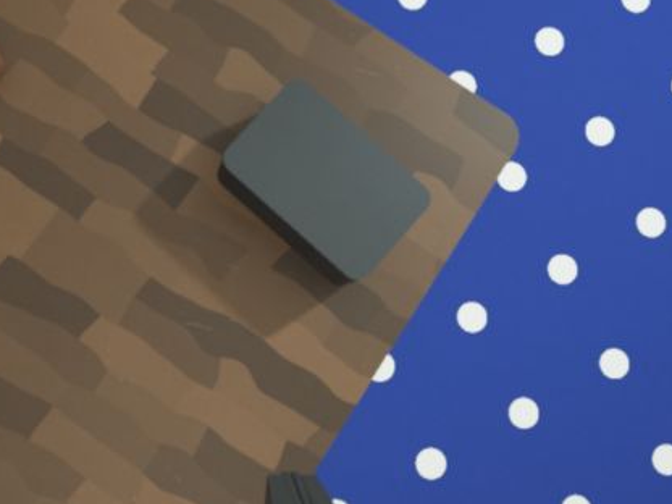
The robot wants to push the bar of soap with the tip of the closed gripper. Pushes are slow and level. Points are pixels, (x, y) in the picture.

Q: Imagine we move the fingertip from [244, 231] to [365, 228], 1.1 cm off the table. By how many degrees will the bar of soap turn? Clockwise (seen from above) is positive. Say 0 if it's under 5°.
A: -31
